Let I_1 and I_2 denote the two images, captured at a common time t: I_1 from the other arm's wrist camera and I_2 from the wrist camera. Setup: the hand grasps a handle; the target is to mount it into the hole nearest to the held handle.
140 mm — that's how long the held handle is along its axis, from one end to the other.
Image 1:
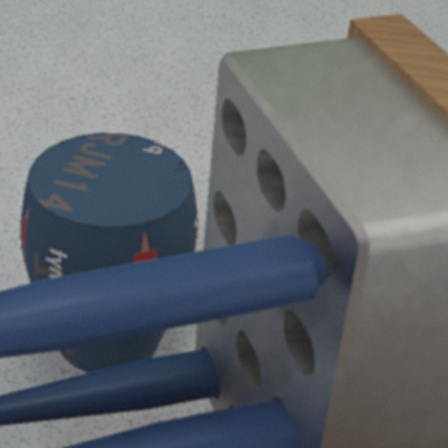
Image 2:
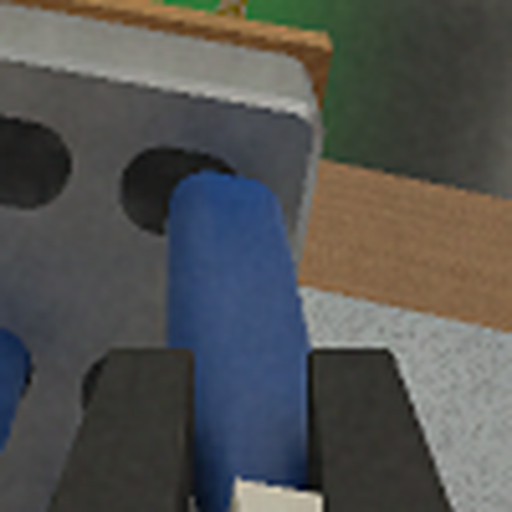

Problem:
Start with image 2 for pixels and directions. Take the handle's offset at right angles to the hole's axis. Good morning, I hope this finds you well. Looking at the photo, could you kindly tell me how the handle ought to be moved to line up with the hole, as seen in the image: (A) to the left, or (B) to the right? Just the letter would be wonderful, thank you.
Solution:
A
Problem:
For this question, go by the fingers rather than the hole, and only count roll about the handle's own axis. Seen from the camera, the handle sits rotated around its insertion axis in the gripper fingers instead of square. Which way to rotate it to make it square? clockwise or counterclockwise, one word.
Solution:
counterclockwise
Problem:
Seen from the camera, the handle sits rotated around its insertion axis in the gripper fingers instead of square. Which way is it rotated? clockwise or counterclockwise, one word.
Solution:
clockwise
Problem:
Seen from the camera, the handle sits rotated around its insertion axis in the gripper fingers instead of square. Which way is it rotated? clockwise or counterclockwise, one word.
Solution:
clockwise
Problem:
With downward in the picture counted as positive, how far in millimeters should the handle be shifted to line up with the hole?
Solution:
-1.3 mm
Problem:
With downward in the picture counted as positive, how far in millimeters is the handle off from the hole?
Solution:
+1.3 mm
